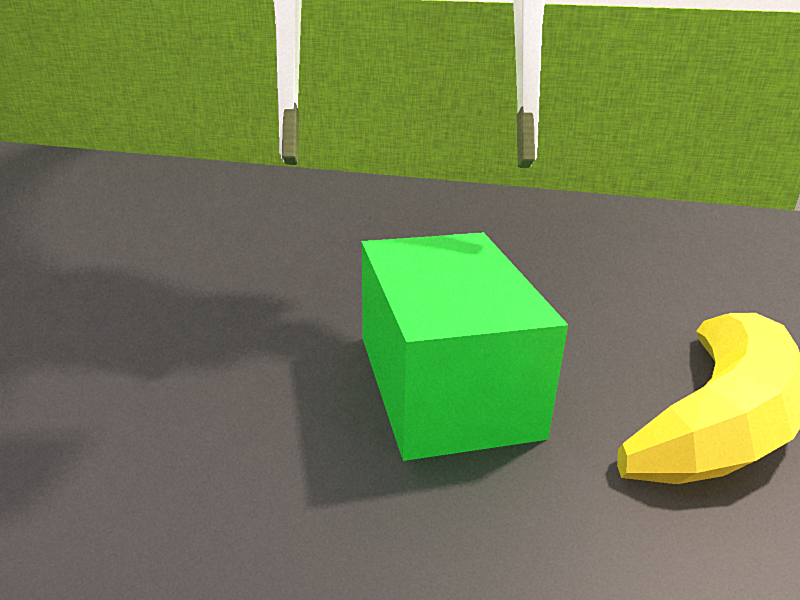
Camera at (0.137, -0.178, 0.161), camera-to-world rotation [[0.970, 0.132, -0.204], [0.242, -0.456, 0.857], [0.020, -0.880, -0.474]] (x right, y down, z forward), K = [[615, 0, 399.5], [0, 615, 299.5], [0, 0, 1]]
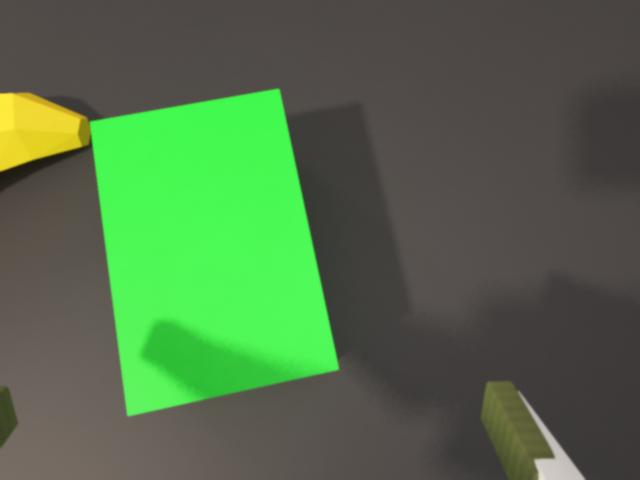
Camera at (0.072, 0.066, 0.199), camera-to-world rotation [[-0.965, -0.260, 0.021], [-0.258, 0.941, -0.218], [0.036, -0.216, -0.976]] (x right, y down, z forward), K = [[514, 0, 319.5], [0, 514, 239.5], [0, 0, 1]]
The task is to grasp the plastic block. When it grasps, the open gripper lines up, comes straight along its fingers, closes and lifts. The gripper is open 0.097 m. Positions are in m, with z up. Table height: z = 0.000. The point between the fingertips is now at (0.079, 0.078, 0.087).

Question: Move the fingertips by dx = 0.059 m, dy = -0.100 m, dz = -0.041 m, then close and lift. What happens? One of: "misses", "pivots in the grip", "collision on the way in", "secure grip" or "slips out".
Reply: misses

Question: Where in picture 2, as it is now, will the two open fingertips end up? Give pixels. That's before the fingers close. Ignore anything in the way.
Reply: (29, 36) and (324, 41)

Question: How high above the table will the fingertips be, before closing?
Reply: 0.045 m
